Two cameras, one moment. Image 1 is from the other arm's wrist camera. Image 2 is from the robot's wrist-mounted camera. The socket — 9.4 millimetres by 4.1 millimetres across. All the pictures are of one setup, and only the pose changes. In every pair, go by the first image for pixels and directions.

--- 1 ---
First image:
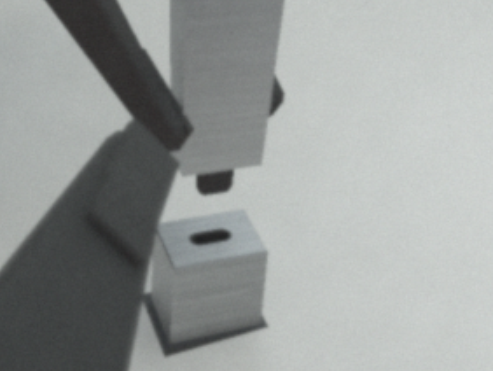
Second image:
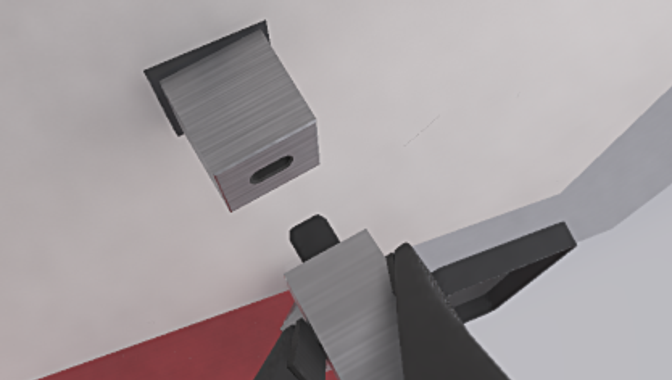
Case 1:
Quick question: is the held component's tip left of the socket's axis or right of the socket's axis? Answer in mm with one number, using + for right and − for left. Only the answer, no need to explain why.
0
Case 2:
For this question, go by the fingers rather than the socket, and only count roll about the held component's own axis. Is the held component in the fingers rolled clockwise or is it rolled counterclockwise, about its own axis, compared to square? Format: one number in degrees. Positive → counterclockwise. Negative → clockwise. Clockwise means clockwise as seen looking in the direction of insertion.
-20.4
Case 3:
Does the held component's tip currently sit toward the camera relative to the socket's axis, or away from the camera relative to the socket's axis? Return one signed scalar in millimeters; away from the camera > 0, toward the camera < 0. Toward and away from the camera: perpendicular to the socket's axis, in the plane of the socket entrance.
0
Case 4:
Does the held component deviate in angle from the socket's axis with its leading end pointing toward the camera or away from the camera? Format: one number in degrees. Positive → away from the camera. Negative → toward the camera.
0.0

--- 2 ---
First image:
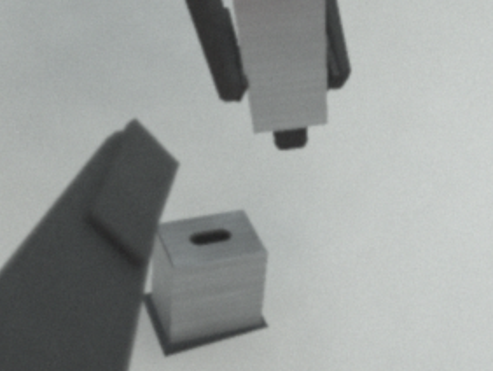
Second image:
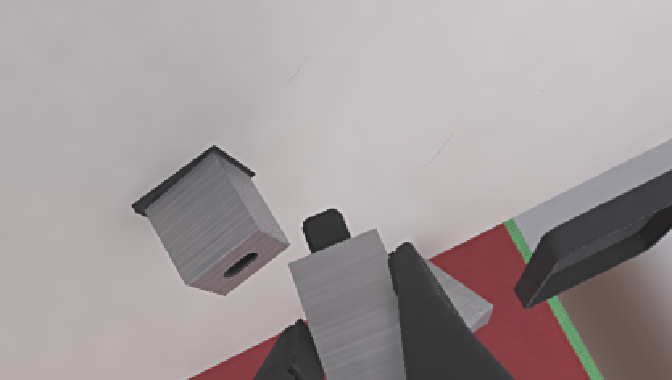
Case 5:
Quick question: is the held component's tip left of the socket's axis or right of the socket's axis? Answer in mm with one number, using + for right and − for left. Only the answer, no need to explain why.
18
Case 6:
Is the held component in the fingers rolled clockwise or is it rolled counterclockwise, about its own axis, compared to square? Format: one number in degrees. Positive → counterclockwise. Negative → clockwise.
-15.0
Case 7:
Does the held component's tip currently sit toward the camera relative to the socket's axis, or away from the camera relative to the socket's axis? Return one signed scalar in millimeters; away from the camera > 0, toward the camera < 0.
26
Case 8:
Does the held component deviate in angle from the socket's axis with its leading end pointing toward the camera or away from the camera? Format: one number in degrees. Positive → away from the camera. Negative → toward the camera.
3.0

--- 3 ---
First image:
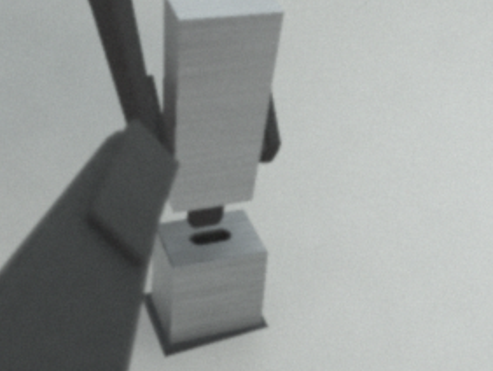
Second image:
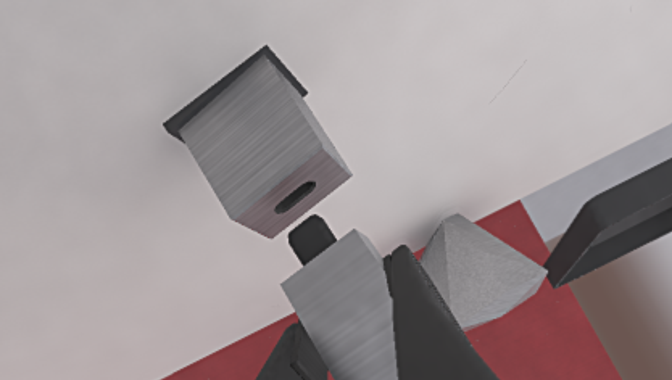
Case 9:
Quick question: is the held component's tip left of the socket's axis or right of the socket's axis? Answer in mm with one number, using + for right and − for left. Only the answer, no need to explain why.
-2
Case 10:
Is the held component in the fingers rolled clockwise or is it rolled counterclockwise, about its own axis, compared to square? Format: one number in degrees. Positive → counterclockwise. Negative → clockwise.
0.0
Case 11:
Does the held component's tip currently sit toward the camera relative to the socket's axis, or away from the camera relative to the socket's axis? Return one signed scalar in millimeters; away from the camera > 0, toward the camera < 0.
-2
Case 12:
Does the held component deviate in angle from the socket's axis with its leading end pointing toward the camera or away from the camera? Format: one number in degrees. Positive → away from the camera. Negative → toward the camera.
3.2

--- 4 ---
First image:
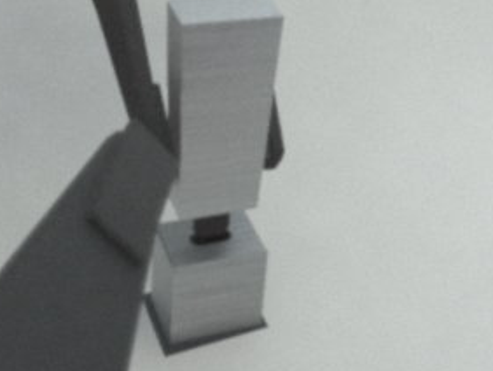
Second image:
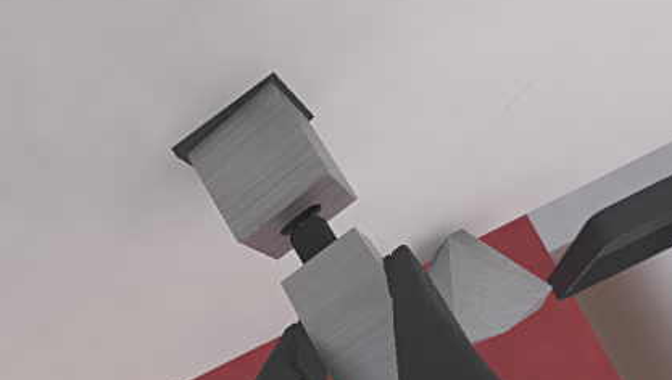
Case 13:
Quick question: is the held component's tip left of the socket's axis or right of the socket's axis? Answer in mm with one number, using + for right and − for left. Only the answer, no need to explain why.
0
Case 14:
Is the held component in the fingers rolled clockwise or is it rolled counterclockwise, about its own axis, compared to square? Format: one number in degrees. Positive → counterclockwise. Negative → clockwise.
0.0
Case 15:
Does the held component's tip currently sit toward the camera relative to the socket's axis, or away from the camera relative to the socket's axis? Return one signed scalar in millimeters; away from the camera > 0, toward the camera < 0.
0
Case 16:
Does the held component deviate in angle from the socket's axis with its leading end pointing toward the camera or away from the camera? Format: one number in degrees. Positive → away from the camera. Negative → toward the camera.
0.0

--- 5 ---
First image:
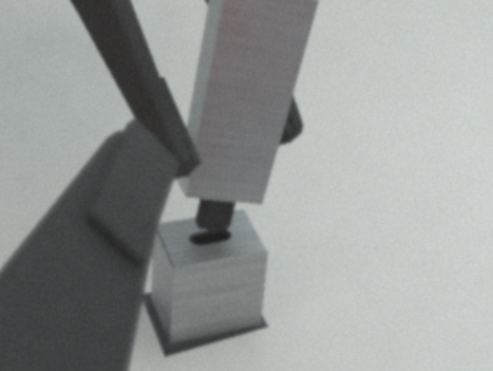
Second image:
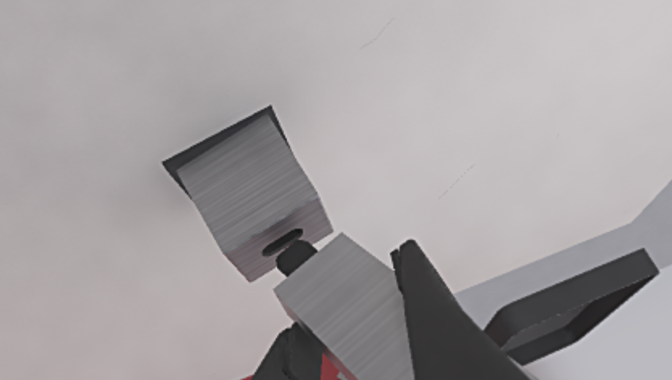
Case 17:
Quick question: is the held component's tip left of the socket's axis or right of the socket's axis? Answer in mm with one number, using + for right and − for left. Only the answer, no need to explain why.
0
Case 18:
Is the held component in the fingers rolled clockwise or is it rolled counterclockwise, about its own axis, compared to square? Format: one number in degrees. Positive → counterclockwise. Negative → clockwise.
-18.0
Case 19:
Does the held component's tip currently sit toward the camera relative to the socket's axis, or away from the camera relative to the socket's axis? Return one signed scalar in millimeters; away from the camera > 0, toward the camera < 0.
0
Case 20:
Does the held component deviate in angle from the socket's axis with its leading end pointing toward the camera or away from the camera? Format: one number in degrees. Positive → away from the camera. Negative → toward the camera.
-16.7
